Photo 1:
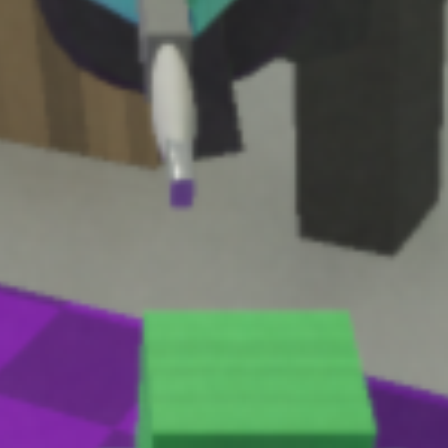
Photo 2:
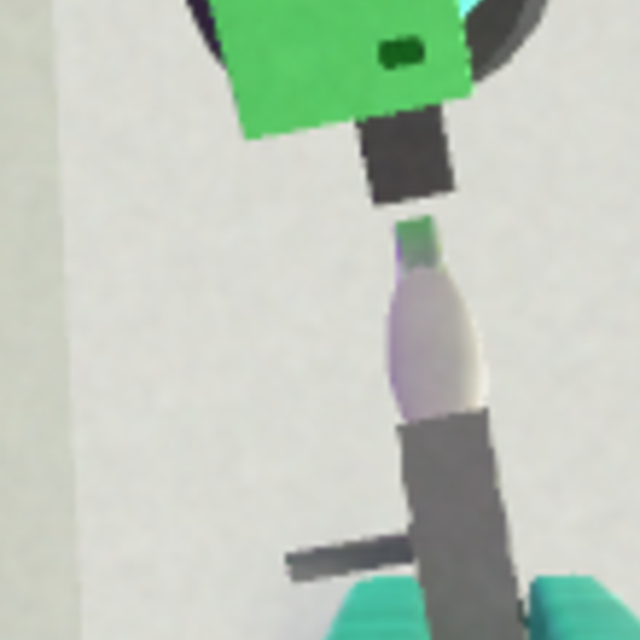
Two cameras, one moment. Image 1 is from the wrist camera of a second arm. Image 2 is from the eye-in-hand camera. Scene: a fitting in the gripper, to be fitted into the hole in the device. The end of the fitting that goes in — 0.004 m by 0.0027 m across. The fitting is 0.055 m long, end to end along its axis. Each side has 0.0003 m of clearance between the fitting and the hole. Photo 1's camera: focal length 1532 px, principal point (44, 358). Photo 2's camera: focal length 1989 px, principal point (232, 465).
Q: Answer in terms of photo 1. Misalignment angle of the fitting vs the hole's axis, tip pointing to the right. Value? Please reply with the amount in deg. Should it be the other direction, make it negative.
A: 0

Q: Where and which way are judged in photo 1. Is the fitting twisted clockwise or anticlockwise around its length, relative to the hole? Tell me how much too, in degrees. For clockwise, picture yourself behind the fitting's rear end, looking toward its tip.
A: Can't tell exactly from this view: probably between 14 degrees clockwise and 20 degrees anticlockwise. I'd look again from closer, or from another side.

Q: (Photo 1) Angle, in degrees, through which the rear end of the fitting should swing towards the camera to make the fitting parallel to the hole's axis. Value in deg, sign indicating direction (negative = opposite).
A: 0

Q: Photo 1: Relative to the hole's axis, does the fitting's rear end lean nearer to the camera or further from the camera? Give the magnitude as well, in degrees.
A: 0 degrees

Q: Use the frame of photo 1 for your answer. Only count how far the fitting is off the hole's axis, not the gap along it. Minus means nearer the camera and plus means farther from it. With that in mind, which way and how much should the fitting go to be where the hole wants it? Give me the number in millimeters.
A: -1 mm

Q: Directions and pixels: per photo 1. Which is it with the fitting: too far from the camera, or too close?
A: Too far from the camera, 1 mm.

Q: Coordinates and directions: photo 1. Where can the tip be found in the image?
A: (182, 193)

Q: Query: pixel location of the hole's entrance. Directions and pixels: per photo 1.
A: (211, 360)

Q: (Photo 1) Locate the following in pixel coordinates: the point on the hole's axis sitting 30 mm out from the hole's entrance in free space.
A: (188, 175)

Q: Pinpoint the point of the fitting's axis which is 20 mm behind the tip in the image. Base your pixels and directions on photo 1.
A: (171, 93)

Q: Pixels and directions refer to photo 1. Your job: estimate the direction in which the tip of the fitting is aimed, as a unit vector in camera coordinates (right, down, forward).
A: [0.00, 0.67, -0.74]

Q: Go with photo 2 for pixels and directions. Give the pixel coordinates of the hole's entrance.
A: (400, 52)

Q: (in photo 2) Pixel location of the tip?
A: (416, 230)

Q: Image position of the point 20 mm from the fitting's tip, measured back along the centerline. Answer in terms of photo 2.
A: (437, 377)

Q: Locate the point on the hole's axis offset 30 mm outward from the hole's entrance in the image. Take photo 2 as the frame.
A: (428, 233)

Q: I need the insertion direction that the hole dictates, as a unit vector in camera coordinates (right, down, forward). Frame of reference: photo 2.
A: [-0.02, -0.67, 0.74]

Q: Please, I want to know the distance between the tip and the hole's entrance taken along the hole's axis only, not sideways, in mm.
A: 28

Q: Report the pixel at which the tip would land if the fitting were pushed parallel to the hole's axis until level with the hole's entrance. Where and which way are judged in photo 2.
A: (391, 61)

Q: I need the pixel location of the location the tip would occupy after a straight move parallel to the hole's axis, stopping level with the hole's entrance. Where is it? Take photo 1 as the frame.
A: (202, 368)

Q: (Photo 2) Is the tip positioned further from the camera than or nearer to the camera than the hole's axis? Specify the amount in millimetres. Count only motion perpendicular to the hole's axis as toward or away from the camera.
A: 1 mm further

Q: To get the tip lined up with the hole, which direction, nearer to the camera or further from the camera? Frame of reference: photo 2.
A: nearer
